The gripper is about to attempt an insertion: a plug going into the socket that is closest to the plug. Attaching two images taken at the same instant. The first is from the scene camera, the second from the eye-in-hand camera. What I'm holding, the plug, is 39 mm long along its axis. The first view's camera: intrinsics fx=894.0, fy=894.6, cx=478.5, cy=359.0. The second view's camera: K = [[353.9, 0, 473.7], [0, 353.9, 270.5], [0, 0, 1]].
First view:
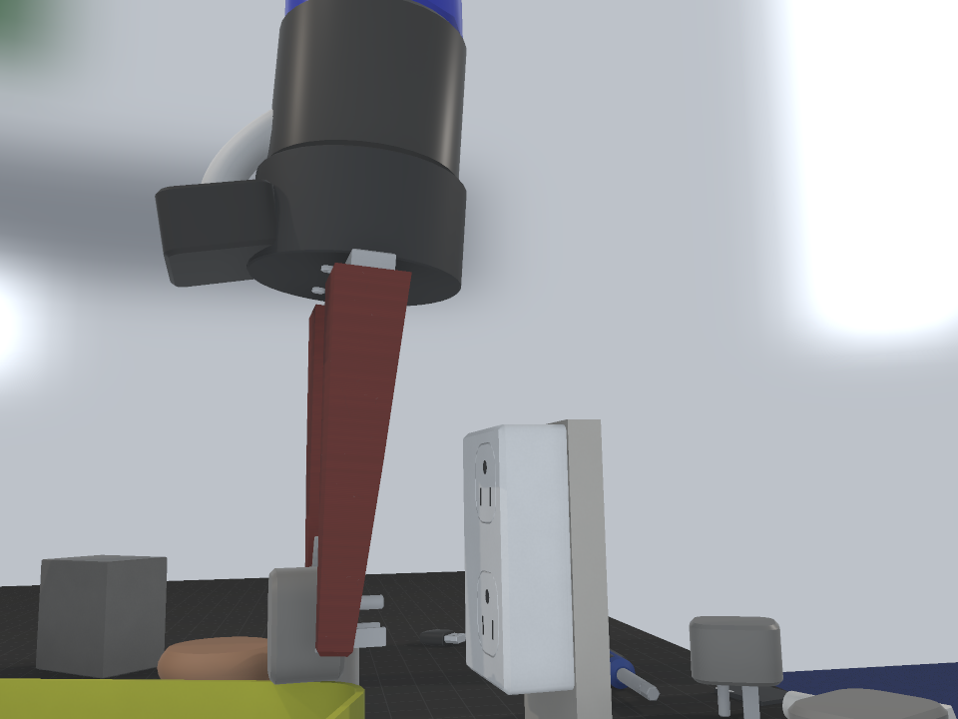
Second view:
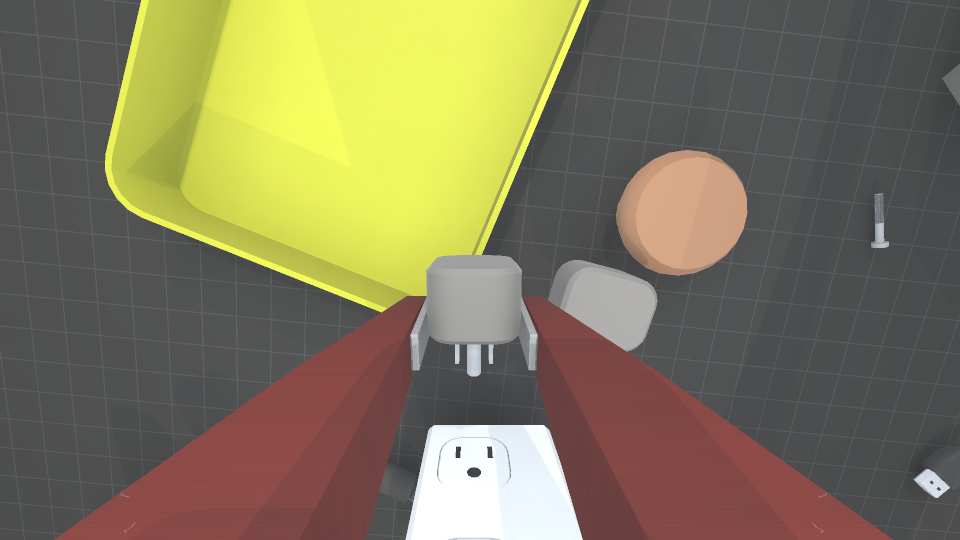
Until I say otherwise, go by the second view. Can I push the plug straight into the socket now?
Yes. It's lined up and straight, so slide it straight in.
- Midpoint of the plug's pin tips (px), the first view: [382, 618]
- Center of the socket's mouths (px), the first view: [487, 613]
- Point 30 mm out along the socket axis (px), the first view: [407, 617]
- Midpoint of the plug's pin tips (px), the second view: [474, 366]
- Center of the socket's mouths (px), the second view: [474, 461]
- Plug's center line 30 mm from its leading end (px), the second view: [474, 287]
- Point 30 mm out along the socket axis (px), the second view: [474, 388]
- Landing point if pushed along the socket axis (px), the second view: [474, 461]
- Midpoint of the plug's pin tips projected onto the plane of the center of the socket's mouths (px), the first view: [487, 612]
